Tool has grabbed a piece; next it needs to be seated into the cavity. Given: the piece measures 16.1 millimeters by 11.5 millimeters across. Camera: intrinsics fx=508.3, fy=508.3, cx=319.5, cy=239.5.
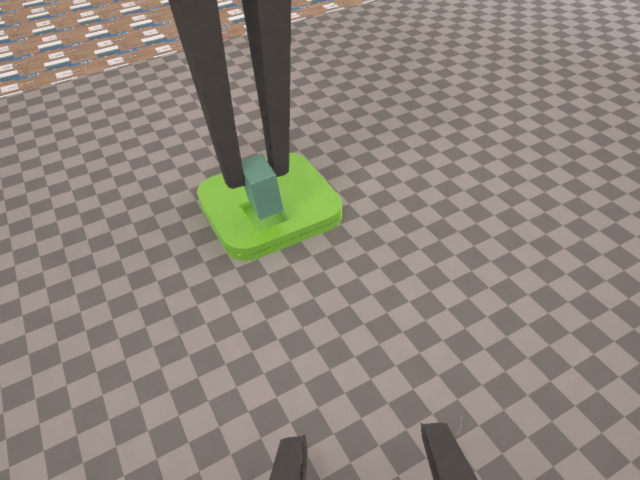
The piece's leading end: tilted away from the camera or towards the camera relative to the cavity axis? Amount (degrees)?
5 degrees away

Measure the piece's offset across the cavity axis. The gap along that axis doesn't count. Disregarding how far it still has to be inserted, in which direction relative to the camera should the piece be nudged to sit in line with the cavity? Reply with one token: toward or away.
away

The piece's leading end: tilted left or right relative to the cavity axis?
Right

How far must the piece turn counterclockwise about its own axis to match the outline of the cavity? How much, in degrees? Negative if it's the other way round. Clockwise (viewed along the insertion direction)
3
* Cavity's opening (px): (263, 212)
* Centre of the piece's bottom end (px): (265, 204)
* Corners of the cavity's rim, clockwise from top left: (241, 205), (269, 195), (287, 218), (257, 230)
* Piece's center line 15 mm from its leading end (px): (259, 180)
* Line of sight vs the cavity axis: 49 degrees
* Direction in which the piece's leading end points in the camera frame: [0.09, 0.64, 0.76]
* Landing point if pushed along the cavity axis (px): (267, 217)
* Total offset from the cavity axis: 4.2 mm
